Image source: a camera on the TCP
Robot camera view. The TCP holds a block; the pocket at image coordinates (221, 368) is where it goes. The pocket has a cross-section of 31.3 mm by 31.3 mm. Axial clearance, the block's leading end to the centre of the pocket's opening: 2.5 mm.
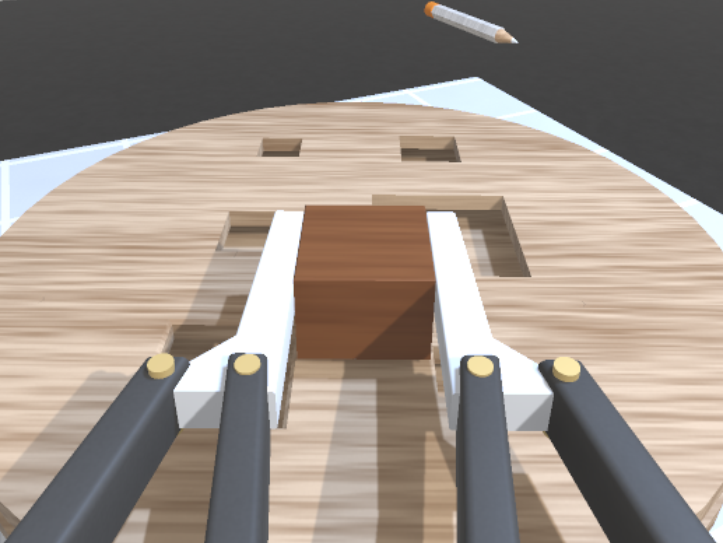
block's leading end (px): [364, 315]
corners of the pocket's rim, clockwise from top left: [171, 321], [296, 322], [282, 425], [131, 423]
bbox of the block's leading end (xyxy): [297, 277, 430, 361]
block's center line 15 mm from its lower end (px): [364, 266]
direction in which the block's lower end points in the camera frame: [-0.01, 0.89, 0.45]
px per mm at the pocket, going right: 4.5
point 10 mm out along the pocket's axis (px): [217, 335]

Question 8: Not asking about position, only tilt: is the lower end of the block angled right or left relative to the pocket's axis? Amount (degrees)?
0.0 degrees

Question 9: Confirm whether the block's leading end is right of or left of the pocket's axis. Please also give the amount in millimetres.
34.3 mm right

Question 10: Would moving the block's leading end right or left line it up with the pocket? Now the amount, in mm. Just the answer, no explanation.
34.3 mm left

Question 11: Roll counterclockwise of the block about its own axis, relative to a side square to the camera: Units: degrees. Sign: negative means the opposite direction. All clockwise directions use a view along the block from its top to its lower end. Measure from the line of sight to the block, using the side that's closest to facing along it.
0.0

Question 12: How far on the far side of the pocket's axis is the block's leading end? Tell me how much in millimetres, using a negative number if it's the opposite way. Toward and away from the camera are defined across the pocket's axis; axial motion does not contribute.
11.1

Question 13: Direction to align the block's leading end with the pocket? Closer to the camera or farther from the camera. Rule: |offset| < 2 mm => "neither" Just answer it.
closer

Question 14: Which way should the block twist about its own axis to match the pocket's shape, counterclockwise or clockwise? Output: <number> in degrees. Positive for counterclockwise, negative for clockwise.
0.0
